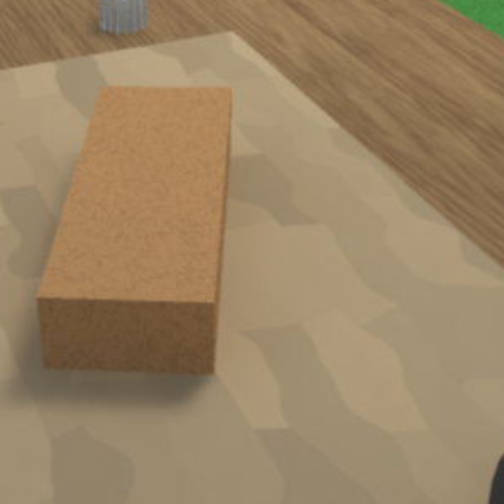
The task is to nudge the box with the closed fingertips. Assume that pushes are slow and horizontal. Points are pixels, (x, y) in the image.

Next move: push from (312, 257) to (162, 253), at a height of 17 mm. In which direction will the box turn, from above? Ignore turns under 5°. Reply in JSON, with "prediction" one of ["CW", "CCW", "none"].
{"prediction": "CW"}
